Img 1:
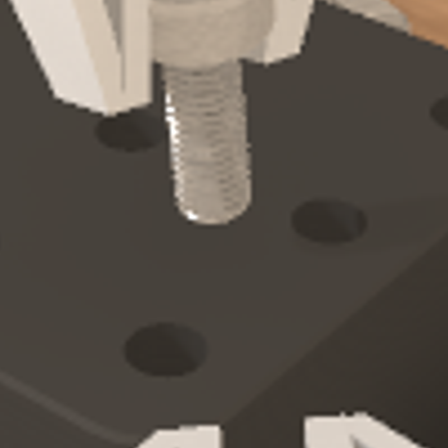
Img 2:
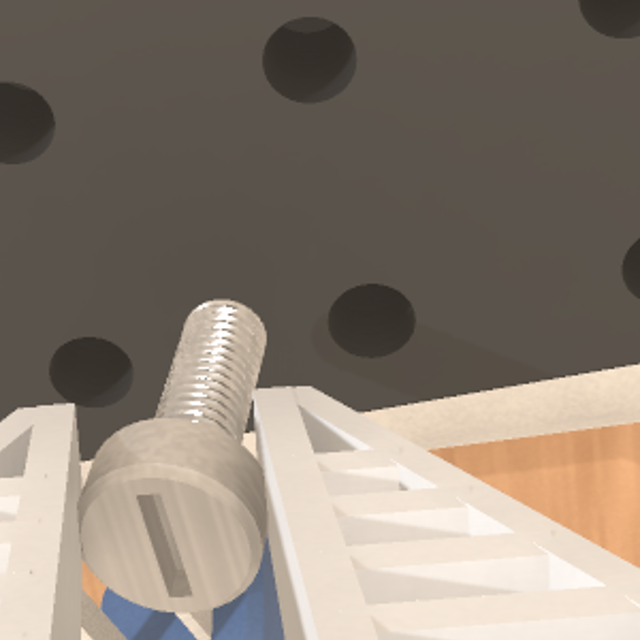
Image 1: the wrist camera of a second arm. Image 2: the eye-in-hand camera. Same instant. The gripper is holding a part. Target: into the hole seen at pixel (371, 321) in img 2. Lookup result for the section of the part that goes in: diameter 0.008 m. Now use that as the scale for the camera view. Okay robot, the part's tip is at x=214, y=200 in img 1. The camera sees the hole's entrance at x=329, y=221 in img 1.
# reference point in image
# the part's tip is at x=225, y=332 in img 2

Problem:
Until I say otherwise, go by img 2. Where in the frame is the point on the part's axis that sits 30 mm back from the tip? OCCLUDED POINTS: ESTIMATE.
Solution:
x=165, y=546
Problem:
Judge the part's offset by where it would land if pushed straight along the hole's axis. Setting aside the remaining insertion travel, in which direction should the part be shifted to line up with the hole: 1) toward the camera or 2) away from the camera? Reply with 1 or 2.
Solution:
2
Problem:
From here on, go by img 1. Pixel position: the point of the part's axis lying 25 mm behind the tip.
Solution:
x=196, y=5
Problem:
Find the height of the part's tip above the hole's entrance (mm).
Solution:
7.1 mm
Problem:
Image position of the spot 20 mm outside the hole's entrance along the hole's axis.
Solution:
x=339, y=65
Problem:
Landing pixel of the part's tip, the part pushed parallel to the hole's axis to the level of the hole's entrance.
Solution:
x=213, y=254
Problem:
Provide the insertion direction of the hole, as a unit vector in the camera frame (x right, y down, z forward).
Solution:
[-0.03, 0.82, 0.57]
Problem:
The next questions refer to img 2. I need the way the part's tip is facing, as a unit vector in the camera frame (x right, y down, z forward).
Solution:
[0.19, -0.49, 0.85]
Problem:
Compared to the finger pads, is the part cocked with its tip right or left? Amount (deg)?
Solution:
Right, 14 deg
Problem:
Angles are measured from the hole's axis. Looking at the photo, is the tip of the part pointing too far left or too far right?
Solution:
It's pointing too far right.
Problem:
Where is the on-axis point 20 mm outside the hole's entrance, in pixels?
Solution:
x=382, y=444
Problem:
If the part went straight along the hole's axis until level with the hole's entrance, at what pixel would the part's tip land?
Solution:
x=227, y=293
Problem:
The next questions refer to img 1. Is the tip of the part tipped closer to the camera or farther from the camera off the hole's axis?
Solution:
Farther
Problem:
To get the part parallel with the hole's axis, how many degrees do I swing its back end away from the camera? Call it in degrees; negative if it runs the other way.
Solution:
6
